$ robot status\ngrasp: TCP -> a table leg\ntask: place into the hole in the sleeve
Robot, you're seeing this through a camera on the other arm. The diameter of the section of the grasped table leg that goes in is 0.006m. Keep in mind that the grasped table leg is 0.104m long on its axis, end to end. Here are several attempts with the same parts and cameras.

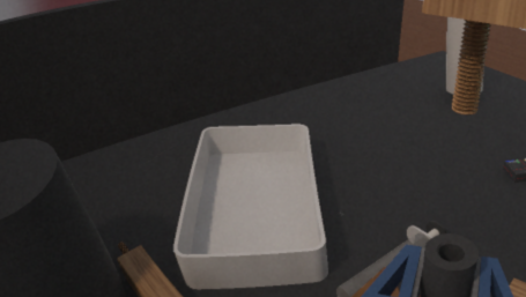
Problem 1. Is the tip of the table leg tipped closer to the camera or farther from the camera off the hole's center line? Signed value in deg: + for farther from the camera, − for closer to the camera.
-2

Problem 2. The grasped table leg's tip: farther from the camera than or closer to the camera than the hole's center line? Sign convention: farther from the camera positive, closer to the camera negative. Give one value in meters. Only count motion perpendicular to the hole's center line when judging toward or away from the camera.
0.006

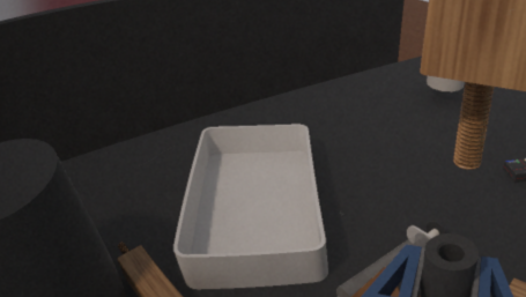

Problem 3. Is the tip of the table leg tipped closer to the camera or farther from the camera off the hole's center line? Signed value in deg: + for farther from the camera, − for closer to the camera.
0

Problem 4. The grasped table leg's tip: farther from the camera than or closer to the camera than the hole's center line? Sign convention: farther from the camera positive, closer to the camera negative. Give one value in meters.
-0.003

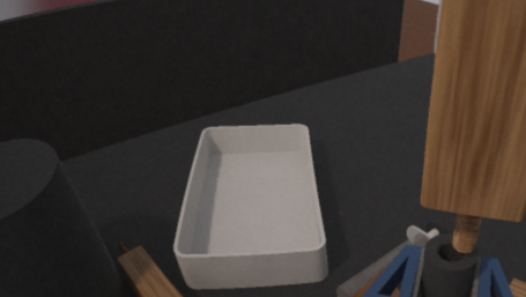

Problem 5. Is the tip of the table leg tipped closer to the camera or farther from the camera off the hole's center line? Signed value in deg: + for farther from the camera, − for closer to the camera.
8

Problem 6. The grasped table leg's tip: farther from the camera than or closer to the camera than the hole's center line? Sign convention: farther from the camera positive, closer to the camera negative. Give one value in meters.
-0.001

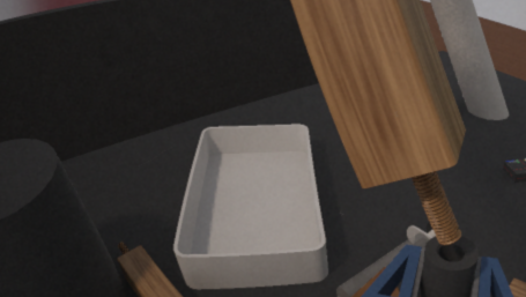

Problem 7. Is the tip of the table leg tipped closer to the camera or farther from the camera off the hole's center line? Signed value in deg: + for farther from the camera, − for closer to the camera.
-7

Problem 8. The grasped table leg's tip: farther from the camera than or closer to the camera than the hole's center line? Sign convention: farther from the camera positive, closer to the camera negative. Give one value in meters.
-0.004

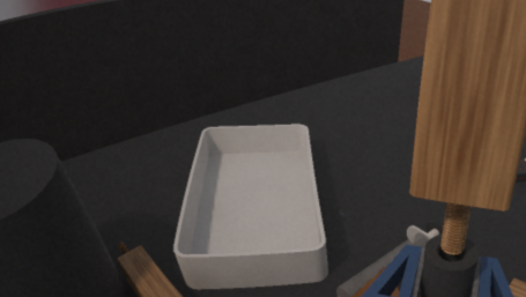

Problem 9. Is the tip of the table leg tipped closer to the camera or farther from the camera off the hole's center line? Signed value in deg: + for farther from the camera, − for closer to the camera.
0

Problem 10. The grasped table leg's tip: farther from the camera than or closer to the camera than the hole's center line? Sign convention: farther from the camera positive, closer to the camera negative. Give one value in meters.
0.000

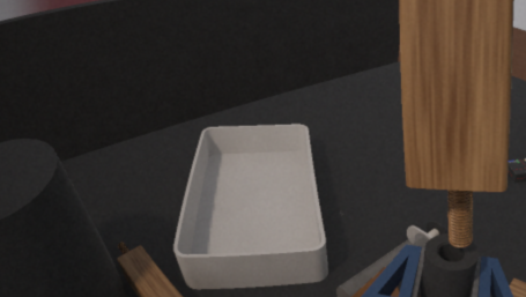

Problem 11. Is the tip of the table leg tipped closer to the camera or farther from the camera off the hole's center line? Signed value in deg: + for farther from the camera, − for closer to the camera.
-2

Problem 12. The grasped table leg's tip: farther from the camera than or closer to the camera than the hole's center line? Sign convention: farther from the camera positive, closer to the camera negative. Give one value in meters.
0.001

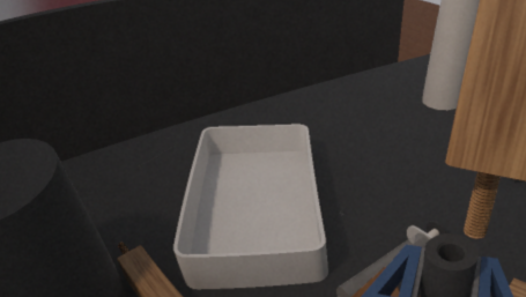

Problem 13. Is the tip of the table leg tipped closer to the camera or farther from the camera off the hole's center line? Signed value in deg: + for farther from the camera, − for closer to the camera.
-8

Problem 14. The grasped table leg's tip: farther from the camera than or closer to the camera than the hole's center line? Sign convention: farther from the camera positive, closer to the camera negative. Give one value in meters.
0.003

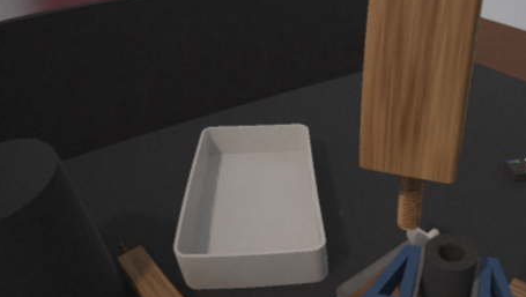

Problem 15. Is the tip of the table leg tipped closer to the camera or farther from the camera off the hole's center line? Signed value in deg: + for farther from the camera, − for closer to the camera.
0

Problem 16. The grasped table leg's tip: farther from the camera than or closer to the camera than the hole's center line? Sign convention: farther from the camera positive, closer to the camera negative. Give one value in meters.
0.005
